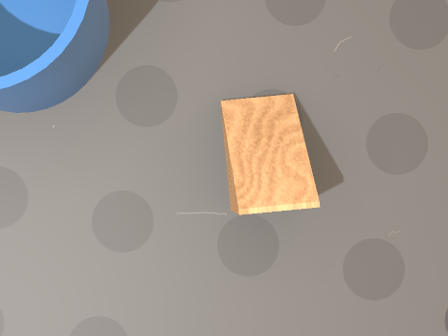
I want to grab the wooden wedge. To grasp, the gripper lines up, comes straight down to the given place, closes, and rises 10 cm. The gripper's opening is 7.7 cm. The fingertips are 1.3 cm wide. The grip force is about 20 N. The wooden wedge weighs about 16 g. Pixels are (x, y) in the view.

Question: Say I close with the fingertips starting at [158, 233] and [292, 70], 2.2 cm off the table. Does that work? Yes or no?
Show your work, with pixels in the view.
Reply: Way in: clear.
The fingers overlap it by 0.6 cm from their tips.
They meet a corner or a slope.
That's too steep for friction to hold.
Answer: No
